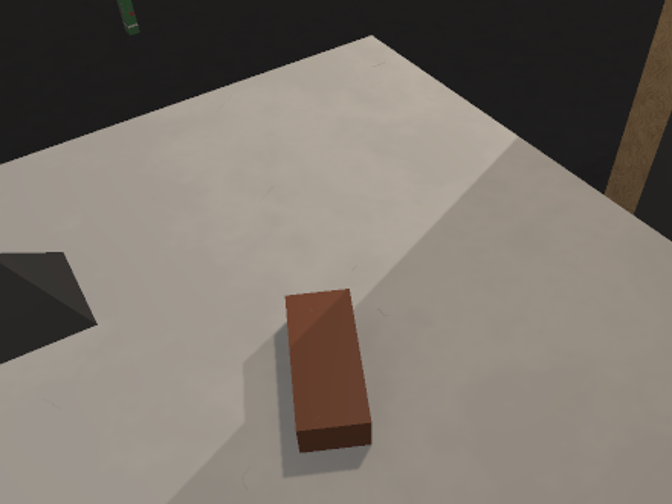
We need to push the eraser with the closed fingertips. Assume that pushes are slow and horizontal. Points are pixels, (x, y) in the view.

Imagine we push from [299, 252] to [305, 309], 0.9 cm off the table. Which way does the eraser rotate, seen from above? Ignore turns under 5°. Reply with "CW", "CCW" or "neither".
neither
